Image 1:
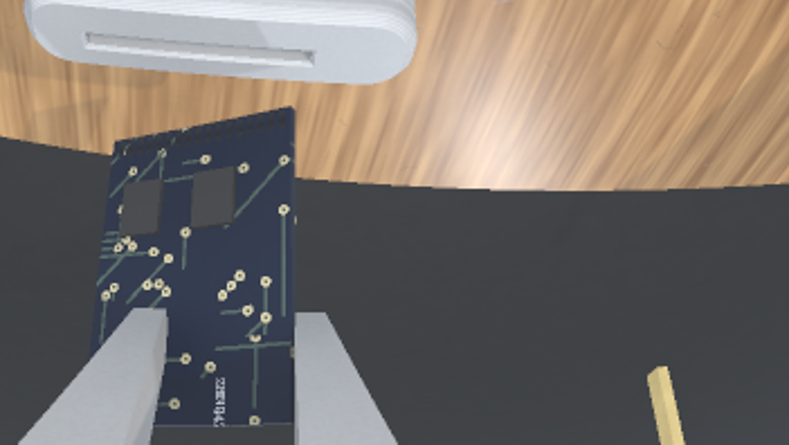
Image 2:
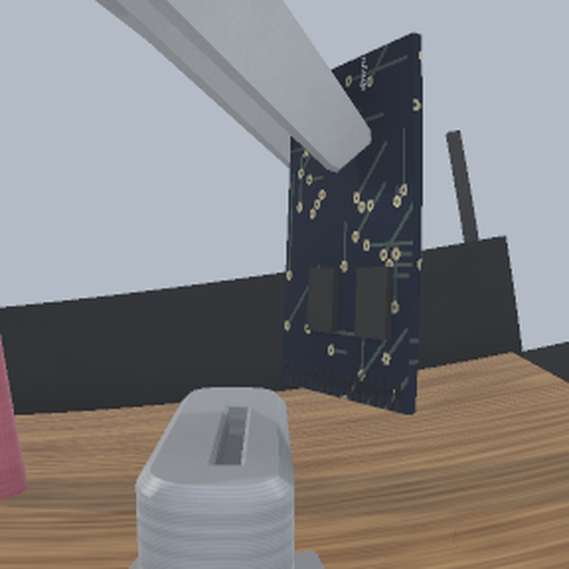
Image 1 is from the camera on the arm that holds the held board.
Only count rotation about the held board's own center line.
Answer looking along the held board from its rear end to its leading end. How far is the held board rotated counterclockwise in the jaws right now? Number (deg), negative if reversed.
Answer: 25
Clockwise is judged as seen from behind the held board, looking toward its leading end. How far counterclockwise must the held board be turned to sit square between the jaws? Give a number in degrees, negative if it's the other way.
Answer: -25
